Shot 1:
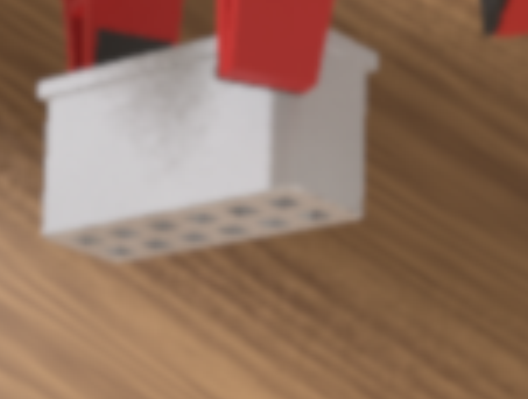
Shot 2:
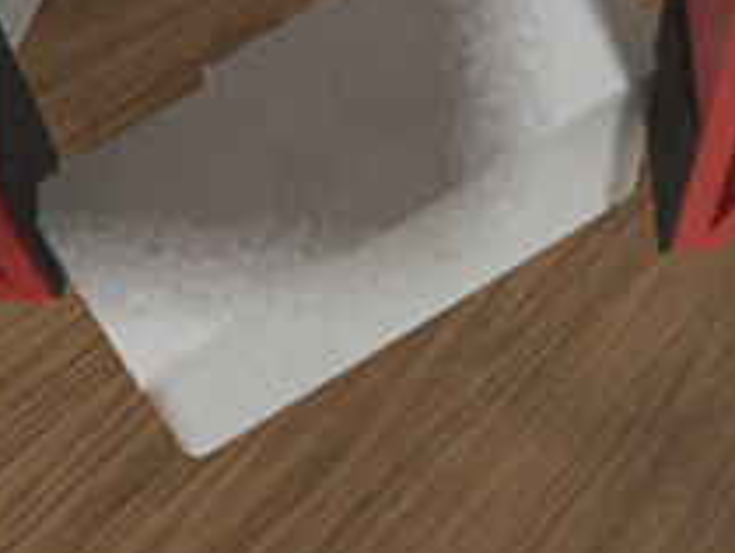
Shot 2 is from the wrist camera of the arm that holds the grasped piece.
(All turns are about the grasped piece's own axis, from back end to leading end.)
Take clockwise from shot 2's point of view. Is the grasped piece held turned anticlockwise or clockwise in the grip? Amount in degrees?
anticlockwise, 28°
